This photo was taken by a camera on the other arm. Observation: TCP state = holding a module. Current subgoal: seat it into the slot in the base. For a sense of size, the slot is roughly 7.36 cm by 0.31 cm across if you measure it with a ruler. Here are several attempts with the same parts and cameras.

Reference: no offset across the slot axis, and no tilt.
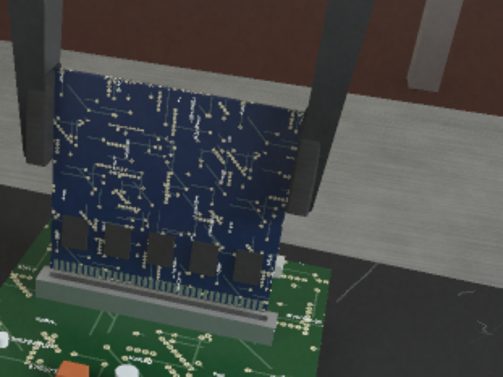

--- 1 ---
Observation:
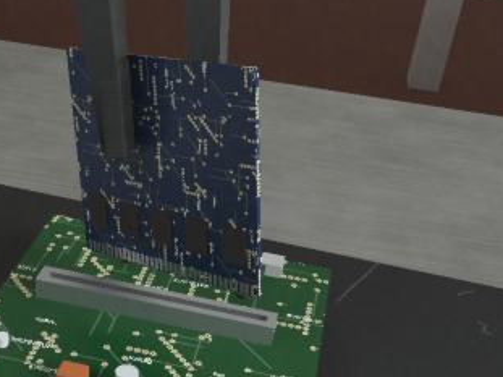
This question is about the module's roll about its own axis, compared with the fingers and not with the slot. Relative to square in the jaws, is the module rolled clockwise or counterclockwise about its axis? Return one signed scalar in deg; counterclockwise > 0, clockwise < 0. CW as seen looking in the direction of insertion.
-28.0
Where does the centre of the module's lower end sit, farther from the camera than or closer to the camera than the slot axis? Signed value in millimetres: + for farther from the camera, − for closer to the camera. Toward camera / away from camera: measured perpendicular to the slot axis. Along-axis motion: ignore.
+1
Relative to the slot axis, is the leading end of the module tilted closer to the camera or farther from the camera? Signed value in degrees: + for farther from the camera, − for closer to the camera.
-8.0
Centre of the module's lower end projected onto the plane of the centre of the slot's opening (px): (165, 295)
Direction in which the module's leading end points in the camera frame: [0.05, 0.90, 0.44]

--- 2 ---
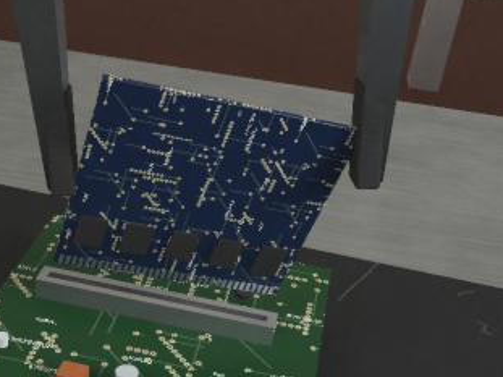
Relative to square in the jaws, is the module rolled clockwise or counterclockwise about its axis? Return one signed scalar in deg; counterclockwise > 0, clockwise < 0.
+4.0
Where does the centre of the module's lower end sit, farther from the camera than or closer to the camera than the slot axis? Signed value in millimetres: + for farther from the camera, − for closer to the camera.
-6
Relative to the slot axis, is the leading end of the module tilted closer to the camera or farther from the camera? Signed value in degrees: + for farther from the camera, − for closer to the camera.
+12.4
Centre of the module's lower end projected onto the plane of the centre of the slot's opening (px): (164, 307)
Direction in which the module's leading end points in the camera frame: [-0.29, 0.64, 0.71]

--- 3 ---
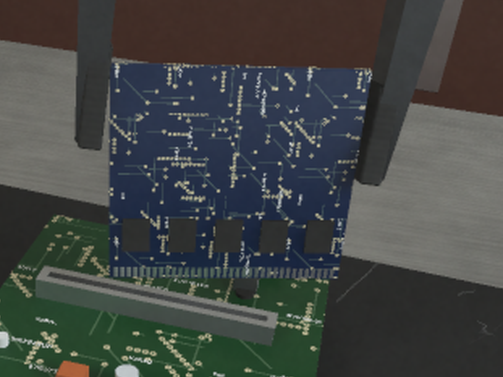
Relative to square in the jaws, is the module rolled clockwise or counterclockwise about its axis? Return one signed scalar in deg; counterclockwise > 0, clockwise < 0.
+0.3
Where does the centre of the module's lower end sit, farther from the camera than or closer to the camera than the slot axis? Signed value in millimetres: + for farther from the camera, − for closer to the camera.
-4
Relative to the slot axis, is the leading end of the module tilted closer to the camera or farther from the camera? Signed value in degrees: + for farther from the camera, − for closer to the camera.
-0.7
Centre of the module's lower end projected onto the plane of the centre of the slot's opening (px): (219, 310)
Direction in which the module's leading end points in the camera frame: [-0.05, 0.83, 0.55]

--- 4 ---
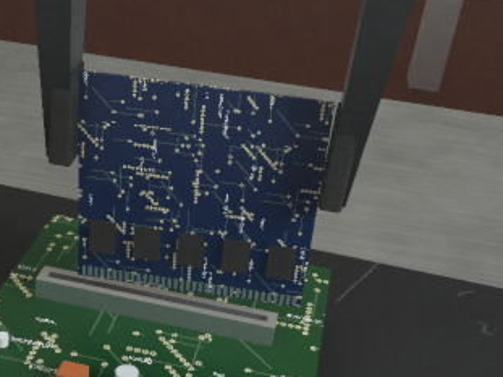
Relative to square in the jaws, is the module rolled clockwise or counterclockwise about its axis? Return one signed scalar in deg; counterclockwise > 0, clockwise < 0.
0.0
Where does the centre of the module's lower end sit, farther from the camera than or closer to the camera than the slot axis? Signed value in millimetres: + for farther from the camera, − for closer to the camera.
-3
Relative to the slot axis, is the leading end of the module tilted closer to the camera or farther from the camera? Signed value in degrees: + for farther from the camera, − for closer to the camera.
-0.3
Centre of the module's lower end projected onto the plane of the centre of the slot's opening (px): (186, 304)
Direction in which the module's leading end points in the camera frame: [-0.07, 0.83, 0.56]
